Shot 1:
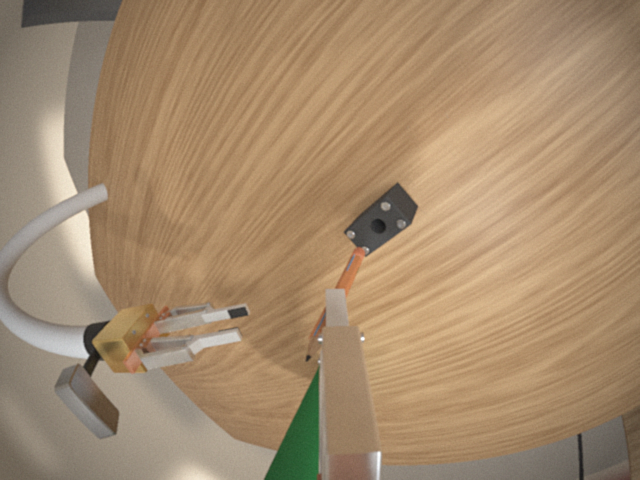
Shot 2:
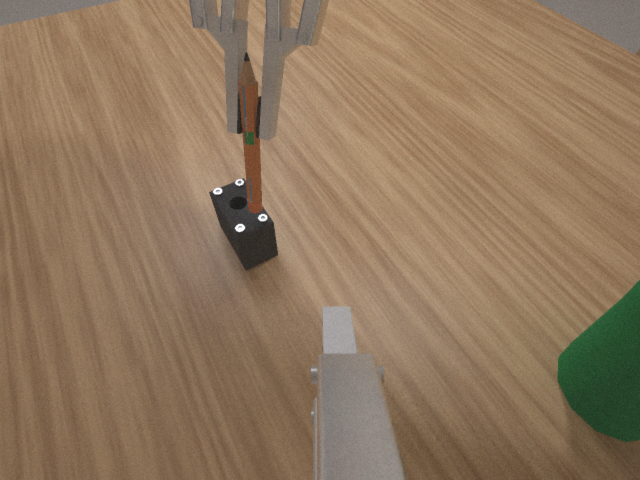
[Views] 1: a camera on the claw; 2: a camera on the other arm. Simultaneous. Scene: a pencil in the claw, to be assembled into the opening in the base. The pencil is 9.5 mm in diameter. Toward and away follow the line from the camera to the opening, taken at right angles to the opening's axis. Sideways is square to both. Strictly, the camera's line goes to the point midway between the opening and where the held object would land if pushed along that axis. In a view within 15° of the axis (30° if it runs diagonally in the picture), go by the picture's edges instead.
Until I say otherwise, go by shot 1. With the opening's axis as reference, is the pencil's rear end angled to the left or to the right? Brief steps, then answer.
Leading end at (359, 251)
50 mm back along its center line: (340, 292)
If it were straight, that would be at (333, 288)
The difference has a component of 8.5 px to the right
At about 1.57 px/mm, that's 8.5 / 1.57 = 5.4 mm
Its rear end leans asin(5.4 / 50) = 6° that way, so its leading end points to the left
Final answer: right

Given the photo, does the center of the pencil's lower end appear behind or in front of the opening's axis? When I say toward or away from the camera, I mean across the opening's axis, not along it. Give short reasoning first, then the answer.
Shot 1: leading end at (359, 251), opening at (378, 226)
Shot 2: leading end at (255, 209), opening at (238, 202)
Let g be the gap along the axis, d the offset away from shot 1's camera, and s the offset to the right in shot 1
s ≈ -0.5 mm
In shot 1 it looks 24.7 mm out along the axis: 0.46 g + 0.89 d = 24.7
In shot 2 it looks -6.6 mm out along the axis: 0.67 g - 0.65 d + 0.37 s = -6.6
Solving: g = 11.6 mm, d = 21.8 mm
Final answer: behind
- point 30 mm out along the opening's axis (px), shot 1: (366, 243)
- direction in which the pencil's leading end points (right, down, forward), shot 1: [0.35, -0.45, 0.82]
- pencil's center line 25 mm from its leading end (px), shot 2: (253, 181)
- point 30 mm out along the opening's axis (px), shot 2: (230, 173)
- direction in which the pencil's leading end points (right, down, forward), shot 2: [-0.09, 0.62, 0.78]
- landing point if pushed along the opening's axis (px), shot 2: (257, 219)
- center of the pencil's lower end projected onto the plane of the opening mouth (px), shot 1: (364, 245)
